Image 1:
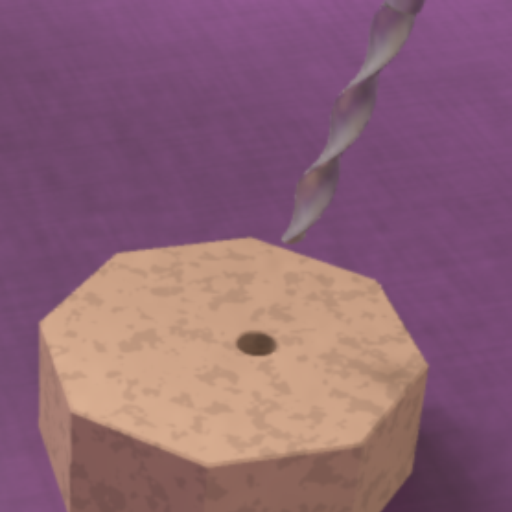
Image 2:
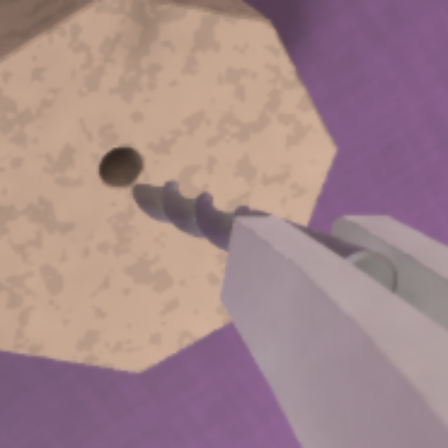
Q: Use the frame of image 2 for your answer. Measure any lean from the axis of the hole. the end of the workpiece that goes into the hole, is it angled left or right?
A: right
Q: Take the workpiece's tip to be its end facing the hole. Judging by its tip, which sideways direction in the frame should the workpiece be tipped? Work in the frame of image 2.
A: Left
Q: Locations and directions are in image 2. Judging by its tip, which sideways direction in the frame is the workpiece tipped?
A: Right
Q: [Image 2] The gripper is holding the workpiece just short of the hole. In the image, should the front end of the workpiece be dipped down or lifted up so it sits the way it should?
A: up
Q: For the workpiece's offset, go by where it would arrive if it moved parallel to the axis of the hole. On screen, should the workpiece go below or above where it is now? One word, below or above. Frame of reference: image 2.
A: below
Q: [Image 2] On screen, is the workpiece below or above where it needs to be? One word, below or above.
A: above
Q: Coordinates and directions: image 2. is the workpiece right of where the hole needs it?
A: no
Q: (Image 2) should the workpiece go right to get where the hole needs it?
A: yes
